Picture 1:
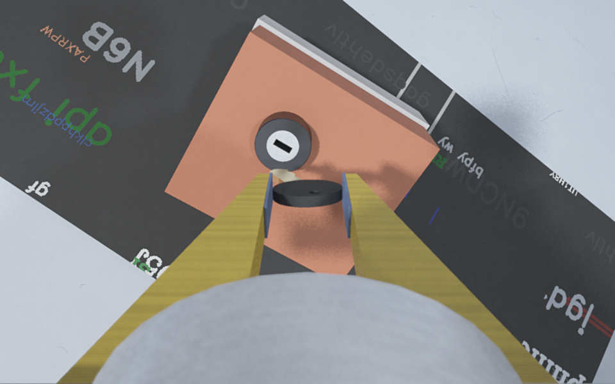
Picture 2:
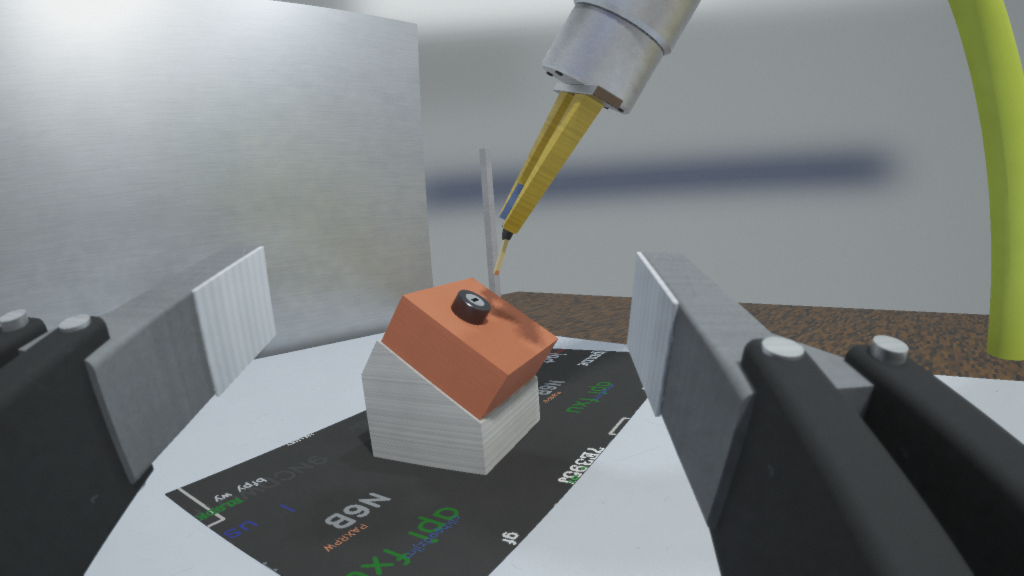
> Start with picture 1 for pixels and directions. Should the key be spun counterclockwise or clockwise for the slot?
Clockwise
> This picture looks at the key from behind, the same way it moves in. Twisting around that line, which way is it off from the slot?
Counterclockwise.
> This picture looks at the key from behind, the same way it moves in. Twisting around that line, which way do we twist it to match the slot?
Clockwise.
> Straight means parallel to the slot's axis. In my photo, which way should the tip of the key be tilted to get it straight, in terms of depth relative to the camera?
Toward the camera
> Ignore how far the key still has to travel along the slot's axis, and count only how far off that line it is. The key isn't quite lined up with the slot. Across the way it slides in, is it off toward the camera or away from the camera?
away
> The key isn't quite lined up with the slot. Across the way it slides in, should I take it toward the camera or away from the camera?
toward
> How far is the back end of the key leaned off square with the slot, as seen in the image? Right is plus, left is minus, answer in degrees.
19°
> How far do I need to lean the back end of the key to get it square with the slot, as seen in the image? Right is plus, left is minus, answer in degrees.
-19°
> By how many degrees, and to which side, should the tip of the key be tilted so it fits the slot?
19° to the right
